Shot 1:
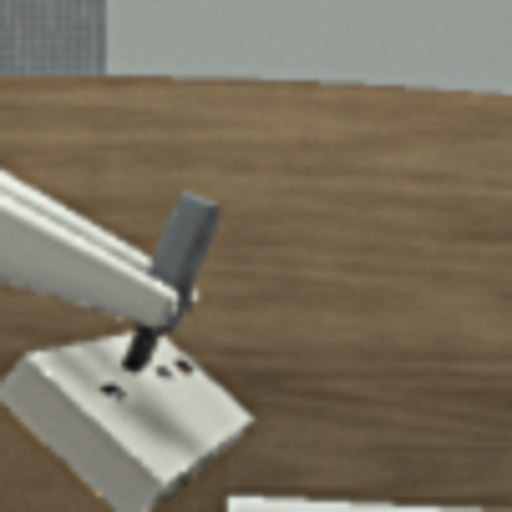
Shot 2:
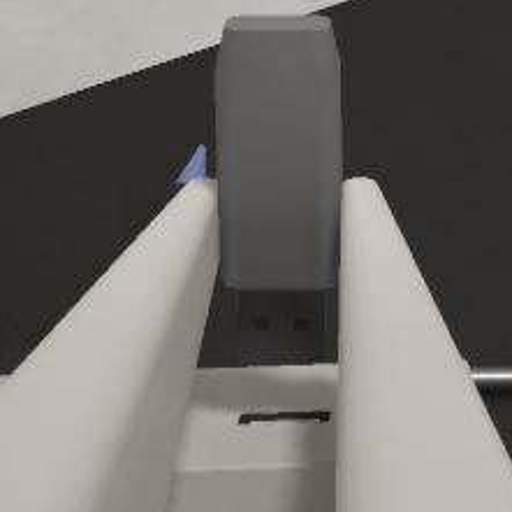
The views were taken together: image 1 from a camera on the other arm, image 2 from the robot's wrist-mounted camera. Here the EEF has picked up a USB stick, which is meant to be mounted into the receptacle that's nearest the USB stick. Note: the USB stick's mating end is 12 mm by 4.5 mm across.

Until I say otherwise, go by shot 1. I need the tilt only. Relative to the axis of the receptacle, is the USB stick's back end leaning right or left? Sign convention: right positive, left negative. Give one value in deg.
-18
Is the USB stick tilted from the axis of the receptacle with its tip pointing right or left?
right
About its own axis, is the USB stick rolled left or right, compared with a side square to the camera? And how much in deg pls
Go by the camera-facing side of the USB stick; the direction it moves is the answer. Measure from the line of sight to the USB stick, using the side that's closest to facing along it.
Can't tell exactly from this view: somewhere between 26° left and 25° right. A closer look or another angle would help.
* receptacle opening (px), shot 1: (113, 391)
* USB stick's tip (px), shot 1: (134, 367)
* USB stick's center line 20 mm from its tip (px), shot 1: (163, 297)
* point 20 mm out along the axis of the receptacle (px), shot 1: (162, 334)
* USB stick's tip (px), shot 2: (282, 354)
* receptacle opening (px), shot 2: (284, 417)
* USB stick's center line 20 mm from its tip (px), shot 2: (280, 217)
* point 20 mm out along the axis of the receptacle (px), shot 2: (278, 268)
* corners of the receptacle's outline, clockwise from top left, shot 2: (240, 413), (331, 410), (329, 422), (235, 425)
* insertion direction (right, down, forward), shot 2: [0.04, 1.00, -0.07]
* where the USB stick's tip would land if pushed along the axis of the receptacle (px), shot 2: (285, 417)
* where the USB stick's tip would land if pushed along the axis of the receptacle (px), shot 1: (113, 391)
